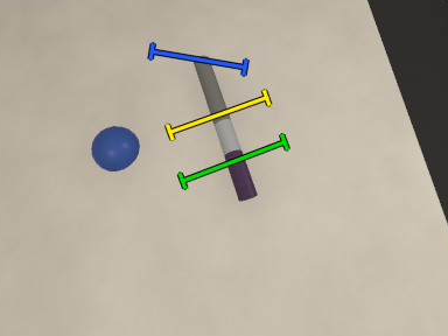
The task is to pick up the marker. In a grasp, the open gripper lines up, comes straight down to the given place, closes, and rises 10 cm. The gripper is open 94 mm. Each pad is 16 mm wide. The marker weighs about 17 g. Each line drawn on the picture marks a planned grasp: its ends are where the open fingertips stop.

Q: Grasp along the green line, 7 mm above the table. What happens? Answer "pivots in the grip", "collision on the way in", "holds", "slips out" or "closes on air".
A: holds
